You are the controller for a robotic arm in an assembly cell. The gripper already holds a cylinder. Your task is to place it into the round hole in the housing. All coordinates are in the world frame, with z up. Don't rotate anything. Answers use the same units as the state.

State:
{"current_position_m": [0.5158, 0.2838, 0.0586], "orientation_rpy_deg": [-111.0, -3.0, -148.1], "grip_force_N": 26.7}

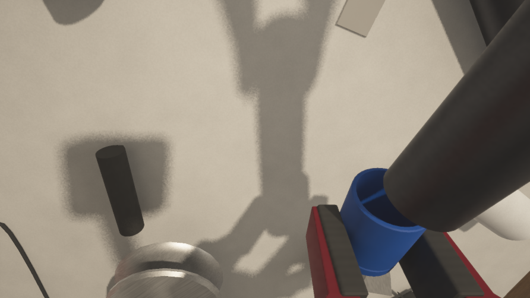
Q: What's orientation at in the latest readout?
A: [-111.0, -3.0, -148.1]
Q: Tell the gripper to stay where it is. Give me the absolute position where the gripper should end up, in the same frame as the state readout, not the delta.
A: [0.5158, 0.2838, 0.0586]
